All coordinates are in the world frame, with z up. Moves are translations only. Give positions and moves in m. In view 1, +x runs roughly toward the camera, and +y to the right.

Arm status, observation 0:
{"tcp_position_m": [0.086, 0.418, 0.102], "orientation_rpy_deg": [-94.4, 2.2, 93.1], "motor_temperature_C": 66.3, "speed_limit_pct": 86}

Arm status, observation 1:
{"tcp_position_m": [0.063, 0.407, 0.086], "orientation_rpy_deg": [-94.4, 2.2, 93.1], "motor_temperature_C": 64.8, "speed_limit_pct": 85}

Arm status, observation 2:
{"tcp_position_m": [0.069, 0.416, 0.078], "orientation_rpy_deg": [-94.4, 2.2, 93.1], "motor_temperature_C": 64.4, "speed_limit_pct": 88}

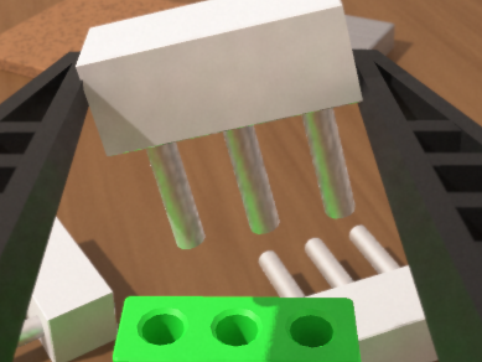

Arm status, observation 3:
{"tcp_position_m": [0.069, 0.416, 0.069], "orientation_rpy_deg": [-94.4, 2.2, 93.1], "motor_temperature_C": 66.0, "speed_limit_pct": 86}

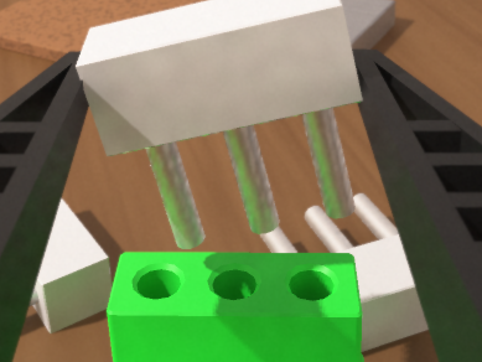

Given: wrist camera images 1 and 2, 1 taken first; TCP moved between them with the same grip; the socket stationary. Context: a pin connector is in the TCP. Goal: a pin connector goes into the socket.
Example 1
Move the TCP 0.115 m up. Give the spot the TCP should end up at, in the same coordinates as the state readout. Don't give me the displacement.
[0.069, 0.416, 0.184]
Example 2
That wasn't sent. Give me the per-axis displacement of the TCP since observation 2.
[0.000, 0.000, -0.009]
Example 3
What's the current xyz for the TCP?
[0.069, 0.416, 0.069]
